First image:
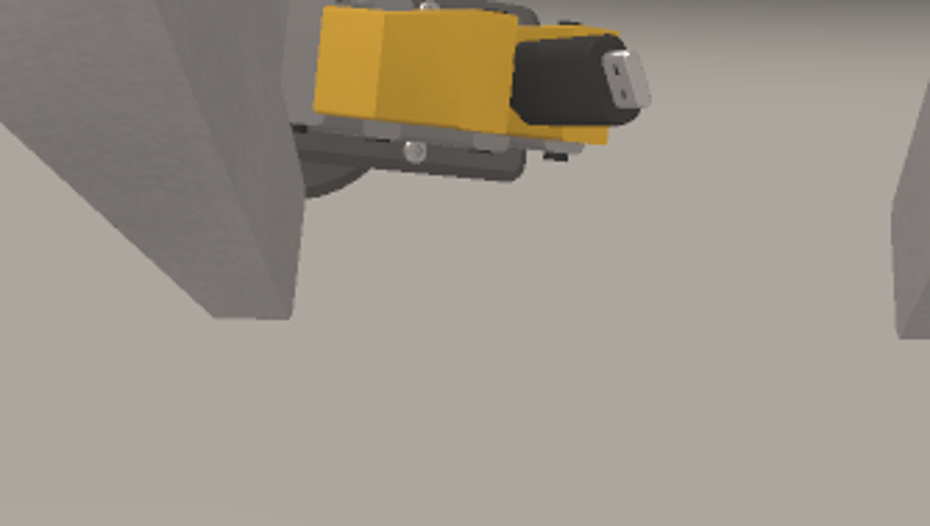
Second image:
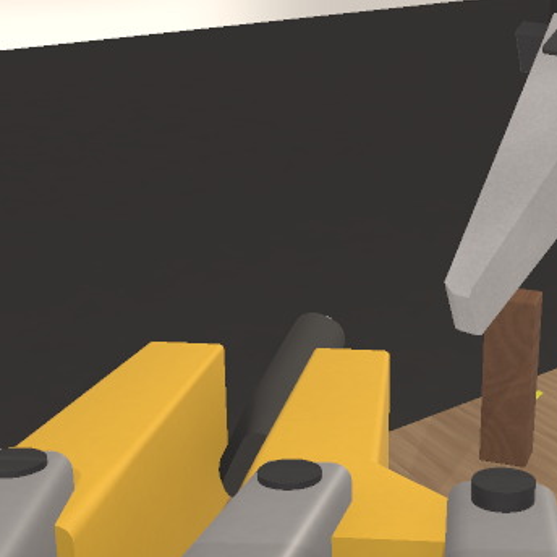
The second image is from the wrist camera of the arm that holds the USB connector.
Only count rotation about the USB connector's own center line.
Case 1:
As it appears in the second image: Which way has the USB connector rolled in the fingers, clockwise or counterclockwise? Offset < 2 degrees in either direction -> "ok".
clockwise

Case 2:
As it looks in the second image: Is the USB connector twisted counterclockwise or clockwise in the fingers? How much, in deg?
26 degrees clockwise

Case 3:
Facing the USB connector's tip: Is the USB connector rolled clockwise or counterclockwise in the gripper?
counterclockwise
